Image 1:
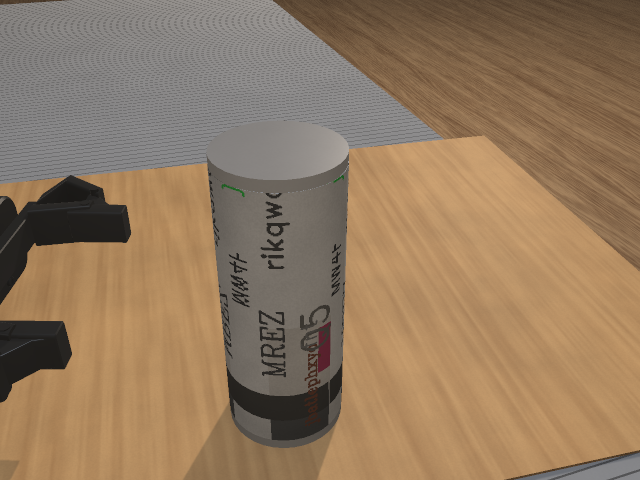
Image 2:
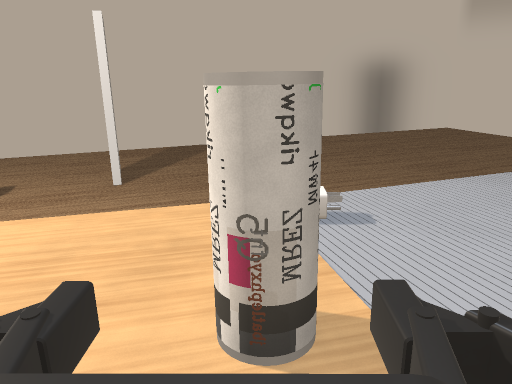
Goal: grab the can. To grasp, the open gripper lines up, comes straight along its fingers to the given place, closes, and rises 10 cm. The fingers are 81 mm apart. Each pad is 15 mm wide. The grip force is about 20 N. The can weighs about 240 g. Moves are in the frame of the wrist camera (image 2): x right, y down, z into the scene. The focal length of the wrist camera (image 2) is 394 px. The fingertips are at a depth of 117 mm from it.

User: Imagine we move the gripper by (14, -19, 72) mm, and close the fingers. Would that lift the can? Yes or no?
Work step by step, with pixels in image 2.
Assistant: Open fingertips: (186, 223) and (356, 222)
Their height above the table: 65 mm
Way in: clear.
The fingers overlap it by 20 mm from their tips.
Width at the pads: 49 mm
Once gripped, the pads press on it about 15° from head-on.
Weight: about 240 g
Center of mass: (264, 214)
The pads can hold that.
Answer: Yes
